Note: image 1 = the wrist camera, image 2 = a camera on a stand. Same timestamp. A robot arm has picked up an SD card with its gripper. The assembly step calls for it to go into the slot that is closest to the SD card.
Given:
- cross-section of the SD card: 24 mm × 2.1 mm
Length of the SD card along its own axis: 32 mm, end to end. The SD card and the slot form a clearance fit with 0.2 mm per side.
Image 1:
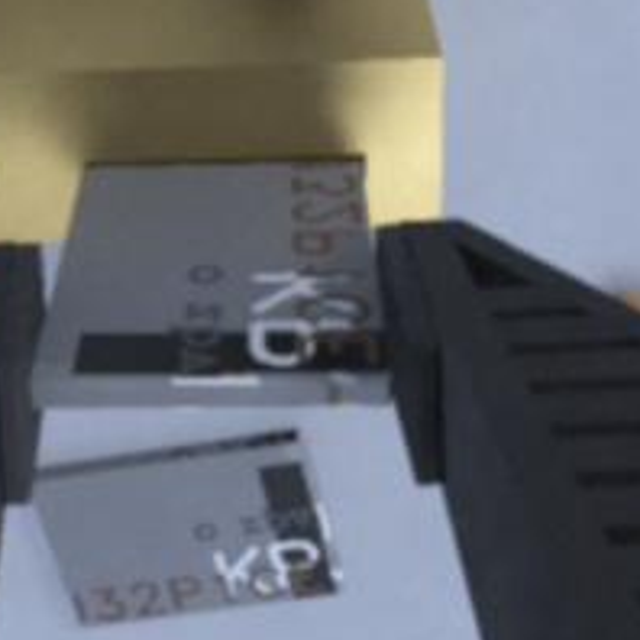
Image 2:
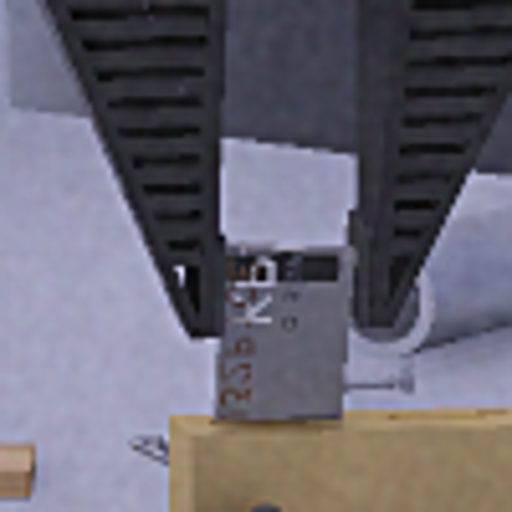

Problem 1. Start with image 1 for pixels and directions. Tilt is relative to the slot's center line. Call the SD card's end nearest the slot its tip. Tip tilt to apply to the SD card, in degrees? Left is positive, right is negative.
+2°
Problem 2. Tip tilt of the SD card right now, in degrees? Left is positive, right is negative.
-2°
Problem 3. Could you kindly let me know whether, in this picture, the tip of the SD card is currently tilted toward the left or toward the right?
The tip is tilted toward the right.
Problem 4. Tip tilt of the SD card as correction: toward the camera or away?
As correction, the tip should be tilted 9° toward the camera.
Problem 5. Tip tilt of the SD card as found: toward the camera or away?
As found, the tip is tilted 9° away from the camera.
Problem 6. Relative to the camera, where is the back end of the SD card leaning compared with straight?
Toward the camera
